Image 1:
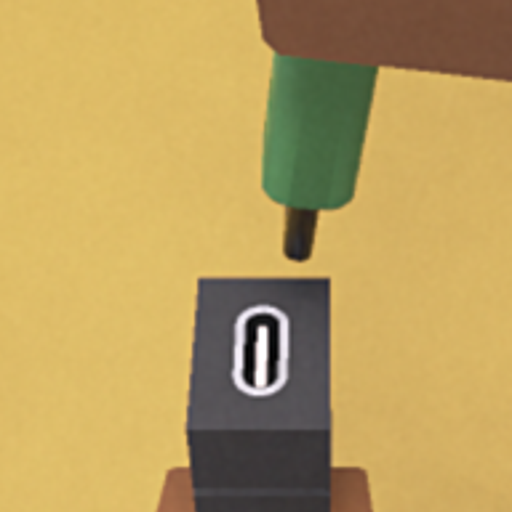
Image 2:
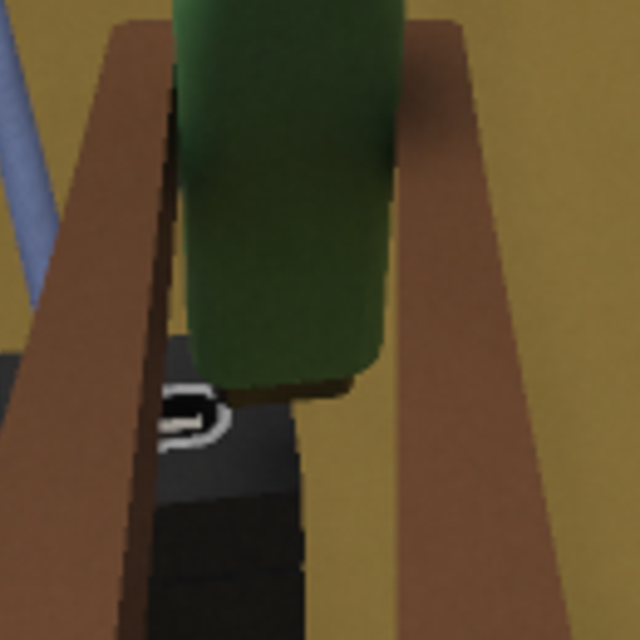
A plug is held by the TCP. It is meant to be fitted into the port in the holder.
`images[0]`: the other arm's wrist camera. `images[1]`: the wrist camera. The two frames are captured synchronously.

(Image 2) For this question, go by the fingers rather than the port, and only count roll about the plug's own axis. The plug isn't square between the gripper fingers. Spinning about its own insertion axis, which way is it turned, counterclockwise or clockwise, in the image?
counterclockwise

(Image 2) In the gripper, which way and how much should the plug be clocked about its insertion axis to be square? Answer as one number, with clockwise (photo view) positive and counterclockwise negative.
8°

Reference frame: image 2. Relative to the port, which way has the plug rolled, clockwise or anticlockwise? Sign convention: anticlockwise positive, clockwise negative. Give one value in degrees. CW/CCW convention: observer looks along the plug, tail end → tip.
0

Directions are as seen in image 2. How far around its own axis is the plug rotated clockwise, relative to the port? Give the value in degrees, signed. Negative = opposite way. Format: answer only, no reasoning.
0

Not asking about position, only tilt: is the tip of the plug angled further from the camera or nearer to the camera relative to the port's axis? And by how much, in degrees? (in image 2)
Further, 8 deg

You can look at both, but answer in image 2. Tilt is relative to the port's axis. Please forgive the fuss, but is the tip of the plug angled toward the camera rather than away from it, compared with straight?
No

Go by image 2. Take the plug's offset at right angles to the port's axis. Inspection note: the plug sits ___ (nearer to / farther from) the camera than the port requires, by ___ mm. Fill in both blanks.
Nearer to, 2.6 mm

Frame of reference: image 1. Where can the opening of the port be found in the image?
(261, 350)

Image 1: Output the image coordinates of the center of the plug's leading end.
(297, 230)

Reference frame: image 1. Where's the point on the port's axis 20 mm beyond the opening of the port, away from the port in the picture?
(251, 170)

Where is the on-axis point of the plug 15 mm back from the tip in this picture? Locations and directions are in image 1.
(320, 90)

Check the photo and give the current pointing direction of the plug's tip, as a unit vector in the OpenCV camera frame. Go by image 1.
[-0.13, 0.64, 0.76]

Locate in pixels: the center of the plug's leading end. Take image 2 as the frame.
(283, 385)

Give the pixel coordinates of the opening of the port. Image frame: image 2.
(145, 420)

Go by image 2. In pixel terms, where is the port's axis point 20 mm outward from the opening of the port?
(129, 208)

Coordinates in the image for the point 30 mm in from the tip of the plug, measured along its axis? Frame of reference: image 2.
(286, 98)

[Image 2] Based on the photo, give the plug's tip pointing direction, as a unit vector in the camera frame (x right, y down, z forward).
[-0.03, 0.62, 0.78]

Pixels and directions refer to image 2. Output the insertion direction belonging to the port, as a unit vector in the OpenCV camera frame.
[-0.02, 0.72, 0.69]

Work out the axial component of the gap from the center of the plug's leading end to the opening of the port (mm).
6.5 mm

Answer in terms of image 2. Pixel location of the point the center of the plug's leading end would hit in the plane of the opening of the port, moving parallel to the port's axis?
(284, 449)

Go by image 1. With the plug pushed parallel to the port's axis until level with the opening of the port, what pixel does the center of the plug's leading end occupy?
(299, 284)

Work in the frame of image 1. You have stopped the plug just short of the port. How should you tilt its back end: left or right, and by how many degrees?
Left, 8°
